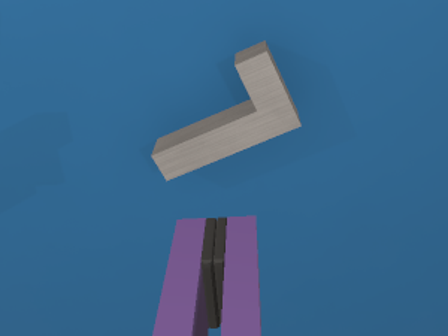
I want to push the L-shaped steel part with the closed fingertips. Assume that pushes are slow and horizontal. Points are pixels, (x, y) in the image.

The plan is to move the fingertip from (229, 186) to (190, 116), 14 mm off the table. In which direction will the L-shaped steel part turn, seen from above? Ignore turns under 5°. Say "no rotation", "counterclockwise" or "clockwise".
clockwise

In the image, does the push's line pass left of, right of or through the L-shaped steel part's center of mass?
Left of it
